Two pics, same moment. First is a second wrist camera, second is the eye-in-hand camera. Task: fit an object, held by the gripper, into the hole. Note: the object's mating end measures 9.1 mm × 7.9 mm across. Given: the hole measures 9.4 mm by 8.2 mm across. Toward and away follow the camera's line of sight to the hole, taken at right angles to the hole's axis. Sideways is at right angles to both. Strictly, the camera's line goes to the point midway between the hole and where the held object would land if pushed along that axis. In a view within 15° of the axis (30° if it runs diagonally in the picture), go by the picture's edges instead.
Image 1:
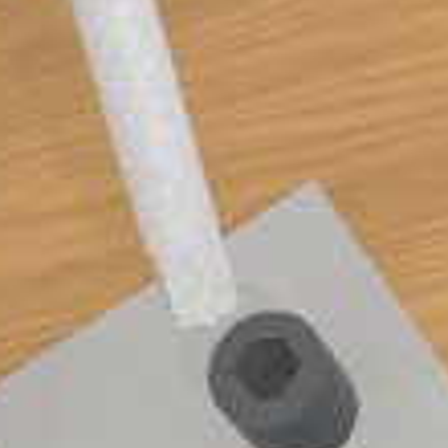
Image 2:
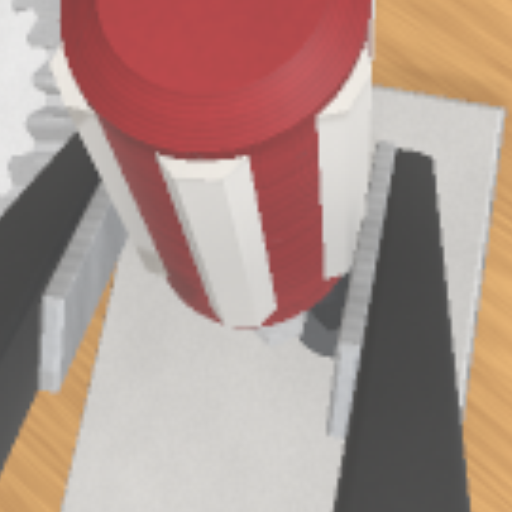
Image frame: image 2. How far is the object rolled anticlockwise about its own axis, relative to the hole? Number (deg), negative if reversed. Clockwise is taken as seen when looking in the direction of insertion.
4.3
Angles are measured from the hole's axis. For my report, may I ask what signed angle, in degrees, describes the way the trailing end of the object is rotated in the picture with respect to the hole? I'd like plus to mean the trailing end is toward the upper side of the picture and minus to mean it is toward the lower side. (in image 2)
+11.5°
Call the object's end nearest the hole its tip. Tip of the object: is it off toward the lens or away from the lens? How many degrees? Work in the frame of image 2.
Away from the lens, 24.9°
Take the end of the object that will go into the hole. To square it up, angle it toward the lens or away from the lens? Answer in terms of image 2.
Toward the lens
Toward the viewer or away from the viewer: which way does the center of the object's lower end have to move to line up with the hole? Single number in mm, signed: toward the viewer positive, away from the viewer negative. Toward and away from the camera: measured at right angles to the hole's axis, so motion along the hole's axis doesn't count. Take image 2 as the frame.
1.4
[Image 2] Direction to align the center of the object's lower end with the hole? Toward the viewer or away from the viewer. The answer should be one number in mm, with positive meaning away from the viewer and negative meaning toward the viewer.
-1.4
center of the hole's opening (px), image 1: (265, 368)
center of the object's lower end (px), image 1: (203, 310)
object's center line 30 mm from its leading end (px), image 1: (137, 88)
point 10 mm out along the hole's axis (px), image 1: (235, 331)
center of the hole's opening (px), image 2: (334, 298)
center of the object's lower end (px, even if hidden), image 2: (278, 312)
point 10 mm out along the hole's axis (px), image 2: (308, 305)
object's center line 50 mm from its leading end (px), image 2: (259, 213)
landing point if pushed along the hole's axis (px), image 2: (325, 298)
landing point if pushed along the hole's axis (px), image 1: (257, 376)
